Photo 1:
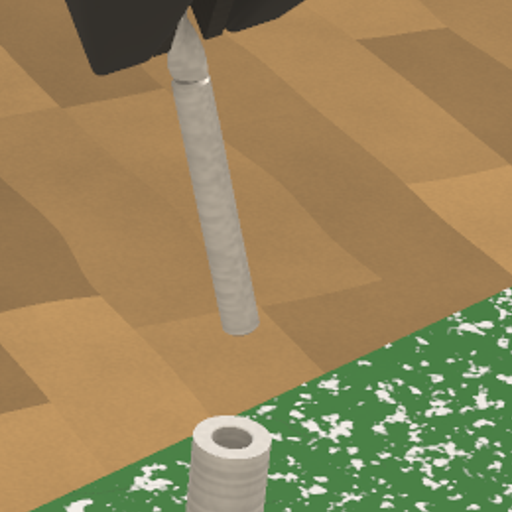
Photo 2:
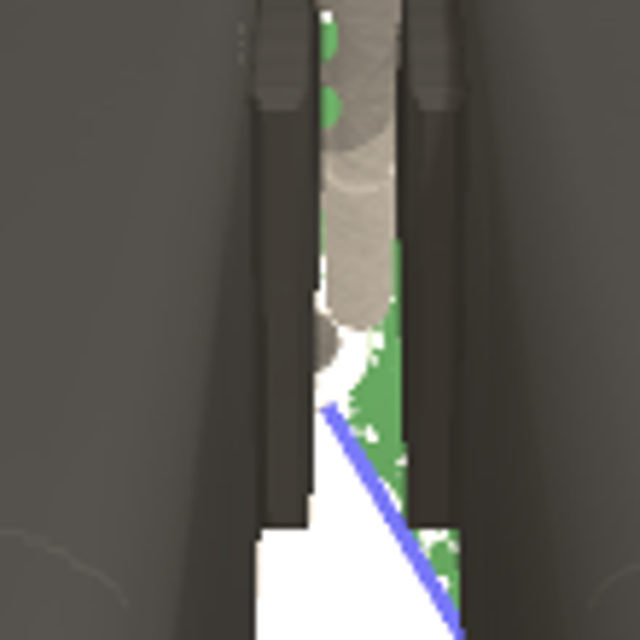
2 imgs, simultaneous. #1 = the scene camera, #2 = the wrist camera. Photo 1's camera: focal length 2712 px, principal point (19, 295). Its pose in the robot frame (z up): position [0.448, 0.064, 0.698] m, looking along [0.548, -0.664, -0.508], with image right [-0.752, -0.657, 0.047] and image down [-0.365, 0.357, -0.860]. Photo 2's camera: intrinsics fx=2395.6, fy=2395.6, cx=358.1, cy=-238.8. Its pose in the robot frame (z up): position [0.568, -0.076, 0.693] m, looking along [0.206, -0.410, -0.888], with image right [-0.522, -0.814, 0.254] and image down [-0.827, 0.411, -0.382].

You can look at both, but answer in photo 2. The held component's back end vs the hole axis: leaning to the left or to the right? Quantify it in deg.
left, 15 deg
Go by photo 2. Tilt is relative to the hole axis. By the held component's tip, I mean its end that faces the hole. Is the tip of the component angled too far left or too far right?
Too far right
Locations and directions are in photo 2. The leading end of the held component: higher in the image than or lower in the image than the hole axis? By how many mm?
higher, 0.1 mm
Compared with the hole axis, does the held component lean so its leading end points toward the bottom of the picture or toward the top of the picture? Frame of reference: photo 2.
down
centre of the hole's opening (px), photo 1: (232, 437)
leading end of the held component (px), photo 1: (241, 327)
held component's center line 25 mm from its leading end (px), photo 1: (193, 96)
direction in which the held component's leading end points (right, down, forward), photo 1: [0.21, 0.83, 0.52]
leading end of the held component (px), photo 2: (358, 300)
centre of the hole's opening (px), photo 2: (307, 340)
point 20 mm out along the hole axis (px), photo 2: (399, 275)
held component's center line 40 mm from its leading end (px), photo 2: (358, 56)
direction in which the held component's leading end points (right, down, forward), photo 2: [0.00, 0.44, 0.90]
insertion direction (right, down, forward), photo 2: [-0.25, 0.38, 0.89]
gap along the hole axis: 12.3 mm
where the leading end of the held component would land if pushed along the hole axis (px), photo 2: (305, 338)
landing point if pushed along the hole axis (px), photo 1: (230, 436)
